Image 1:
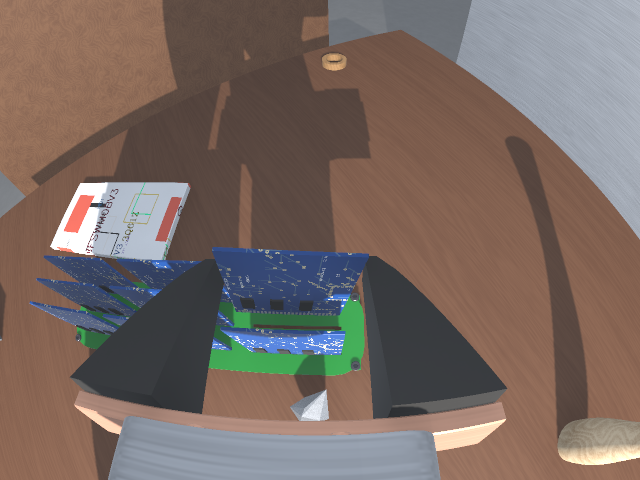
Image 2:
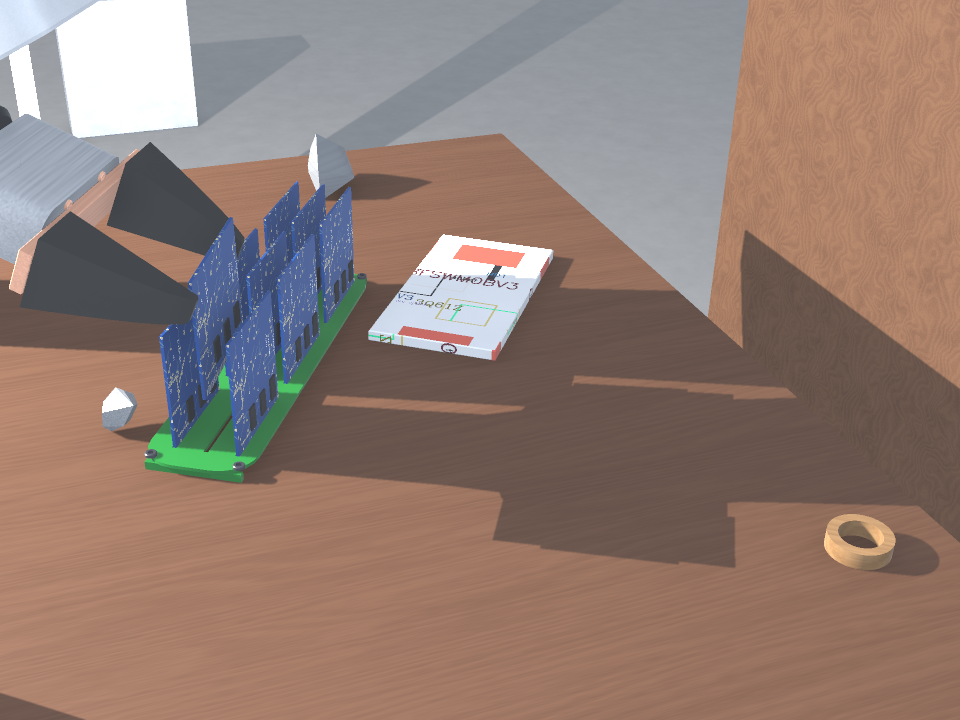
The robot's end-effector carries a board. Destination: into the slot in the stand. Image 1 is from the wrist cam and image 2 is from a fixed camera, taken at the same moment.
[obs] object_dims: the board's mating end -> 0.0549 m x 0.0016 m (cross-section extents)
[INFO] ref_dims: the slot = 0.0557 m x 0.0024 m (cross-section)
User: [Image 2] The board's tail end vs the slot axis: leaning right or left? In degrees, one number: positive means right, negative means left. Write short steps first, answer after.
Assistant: Leading end at (223, 364)
50 mm back along its center line: (214, 278)
If it were straight, that would be at (214, 270)
The difference has a component of 1.0 px left
At about 2.22 px/mm, that's 1.0 / 2.22 = 0.5 mm
Its tail end leans asin(0.5 / 50) = 1° that way, so its leading end points right
Answer: -1

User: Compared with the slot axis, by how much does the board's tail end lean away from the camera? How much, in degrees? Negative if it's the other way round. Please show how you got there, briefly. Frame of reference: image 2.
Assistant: If it were straight, the board would be seen about 60° from end-on
It's seen about 52° from end-on
Its tail end leans 60 - 52 = 8° towards the camera, so its leading end points away from the camera
Answer: -8

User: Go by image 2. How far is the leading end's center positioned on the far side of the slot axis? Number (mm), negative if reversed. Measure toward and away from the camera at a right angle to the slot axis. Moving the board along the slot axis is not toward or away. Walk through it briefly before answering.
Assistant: Image 2: leading end at (223, 364), slot at (227, 420)
Image 1: leading end at (287, 313), slot at (296, 327)
Let g be the gap along the axis, d the offset away from image 2's camera, and s the offset to the right in image 2
s ≈ 0.9 mm
In image 2 it looks 27.3 mm out along the axis: 0.84 g + 0.54 d = 27.3
In image 1 it looks -1.2 mm across the axis (right is positive): -1.0 d + 0.02 s = -1.2
Solving: g = 31.7 mm, d = 1.2 mm
Answer: 1.2

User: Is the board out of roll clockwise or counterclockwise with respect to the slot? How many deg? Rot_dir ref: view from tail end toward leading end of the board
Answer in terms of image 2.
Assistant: counterclockwise, 2 deg
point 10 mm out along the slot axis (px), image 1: (294, 323)
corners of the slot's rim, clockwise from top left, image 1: (253, 323), (341, 326), (341, 329), (252, 327)
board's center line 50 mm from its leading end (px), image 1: (289, 272)
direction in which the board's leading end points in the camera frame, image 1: [-0.10, 0.52, 0.85]
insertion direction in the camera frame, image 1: [0.03, 0.48, 0.88]
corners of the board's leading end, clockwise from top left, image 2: (240, 331), (243, 331), (206, 399), (203, 398)
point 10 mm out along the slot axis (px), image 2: (225, 403)
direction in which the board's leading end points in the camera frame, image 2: [-0.04, 0.78, 0.62]
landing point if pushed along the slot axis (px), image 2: (229, 419)
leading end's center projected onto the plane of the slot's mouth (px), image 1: (294, 326)

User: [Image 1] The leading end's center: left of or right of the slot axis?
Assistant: left

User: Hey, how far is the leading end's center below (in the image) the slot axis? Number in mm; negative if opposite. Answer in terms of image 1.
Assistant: -0.4
